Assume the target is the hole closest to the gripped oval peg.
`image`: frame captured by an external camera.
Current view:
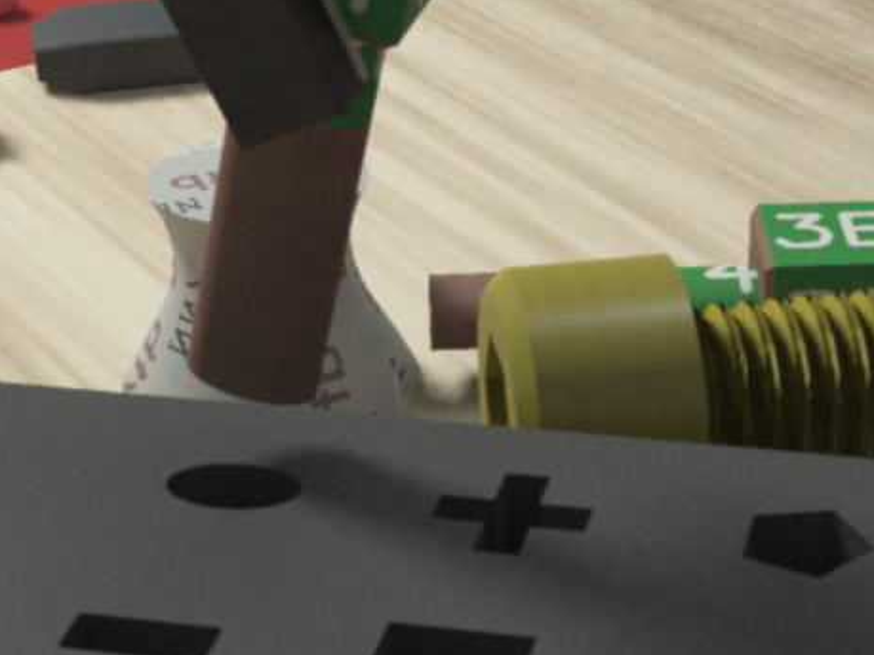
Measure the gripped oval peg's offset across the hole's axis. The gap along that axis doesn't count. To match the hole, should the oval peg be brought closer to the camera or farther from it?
Closer

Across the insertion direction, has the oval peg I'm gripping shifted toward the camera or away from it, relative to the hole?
It has shifted away from the camera.

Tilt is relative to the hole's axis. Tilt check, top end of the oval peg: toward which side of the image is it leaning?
Right

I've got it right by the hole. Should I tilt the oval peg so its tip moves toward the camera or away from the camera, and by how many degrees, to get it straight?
Tip toward the camera, 5°

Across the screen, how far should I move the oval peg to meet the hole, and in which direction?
2 mm to the left

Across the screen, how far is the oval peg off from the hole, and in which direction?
2 mm to the right

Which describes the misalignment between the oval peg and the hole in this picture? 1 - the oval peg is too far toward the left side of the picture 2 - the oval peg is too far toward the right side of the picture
2
